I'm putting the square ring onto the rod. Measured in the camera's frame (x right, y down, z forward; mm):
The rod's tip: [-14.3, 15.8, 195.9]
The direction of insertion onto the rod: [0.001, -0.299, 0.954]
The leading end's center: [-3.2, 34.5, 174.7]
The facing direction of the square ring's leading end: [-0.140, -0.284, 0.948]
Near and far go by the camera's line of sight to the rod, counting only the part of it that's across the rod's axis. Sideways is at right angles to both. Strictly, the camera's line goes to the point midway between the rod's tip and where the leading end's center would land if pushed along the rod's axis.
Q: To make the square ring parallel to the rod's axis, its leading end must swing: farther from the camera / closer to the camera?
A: Closer
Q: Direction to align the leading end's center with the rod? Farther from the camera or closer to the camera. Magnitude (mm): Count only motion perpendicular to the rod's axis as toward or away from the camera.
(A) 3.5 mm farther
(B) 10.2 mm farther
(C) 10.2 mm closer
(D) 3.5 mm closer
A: C
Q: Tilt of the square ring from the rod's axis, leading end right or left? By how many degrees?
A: 8 degrees left
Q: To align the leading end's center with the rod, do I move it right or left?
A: Left
